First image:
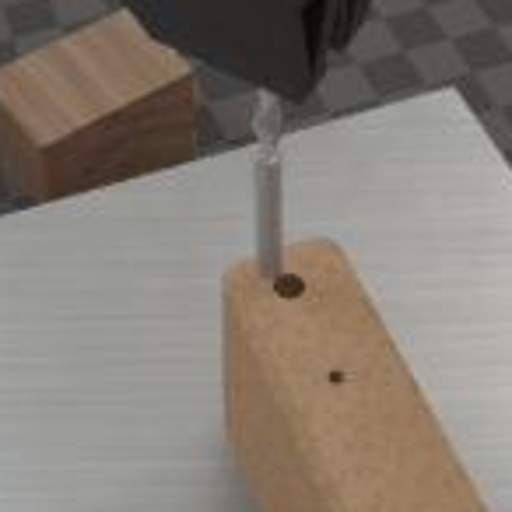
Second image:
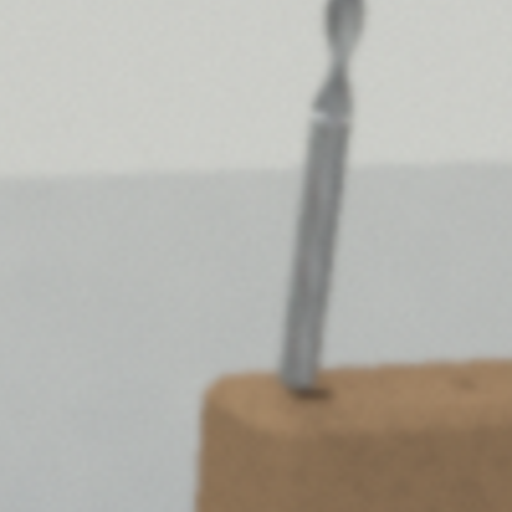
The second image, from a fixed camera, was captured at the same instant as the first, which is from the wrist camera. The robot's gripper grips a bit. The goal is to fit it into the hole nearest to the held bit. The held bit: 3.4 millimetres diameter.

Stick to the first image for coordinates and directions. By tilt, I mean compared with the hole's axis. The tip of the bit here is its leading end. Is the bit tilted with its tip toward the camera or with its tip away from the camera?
It's tilted 3° with its tip away from the camera.
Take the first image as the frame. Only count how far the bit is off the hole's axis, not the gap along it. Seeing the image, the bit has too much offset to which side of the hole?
The left
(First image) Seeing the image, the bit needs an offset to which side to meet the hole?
The right
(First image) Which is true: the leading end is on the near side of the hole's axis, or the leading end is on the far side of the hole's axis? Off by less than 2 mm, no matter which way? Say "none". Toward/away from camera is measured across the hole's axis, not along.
none
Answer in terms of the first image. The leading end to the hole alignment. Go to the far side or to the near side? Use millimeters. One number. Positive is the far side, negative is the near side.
-1
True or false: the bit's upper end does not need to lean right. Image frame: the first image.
false
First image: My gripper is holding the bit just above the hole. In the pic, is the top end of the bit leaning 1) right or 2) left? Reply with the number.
2
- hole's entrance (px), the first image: [289, 286]
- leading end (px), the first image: [269, 269]
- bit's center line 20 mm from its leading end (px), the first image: [267, 173]
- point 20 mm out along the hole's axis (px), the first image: [294, 184]
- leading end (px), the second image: [296, 385]
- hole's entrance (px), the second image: [312, 393]
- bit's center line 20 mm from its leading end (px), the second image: [325, 161]
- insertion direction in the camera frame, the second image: [-0.10, 0.96, 0.25]
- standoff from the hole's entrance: 1 mm
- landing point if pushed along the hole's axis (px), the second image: [295, 400]
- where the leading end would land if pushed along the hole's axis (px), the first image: [268, 275]
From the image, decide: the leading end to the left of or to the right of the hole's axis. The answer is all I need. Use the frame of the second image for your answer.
left
